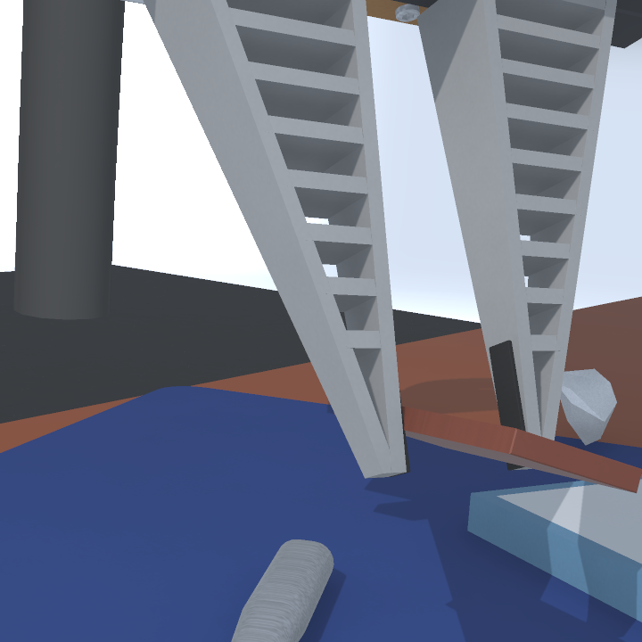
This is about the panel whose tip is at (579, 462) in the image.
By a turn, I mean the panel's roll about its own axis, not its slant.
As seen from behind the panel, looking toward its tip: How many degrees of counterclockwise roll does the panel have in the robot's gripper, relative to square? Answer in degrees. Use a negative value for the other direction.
15

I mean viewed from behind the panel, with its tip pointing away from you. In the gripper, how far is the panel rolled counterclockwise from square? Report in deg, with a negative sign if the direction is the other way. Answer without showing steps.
15
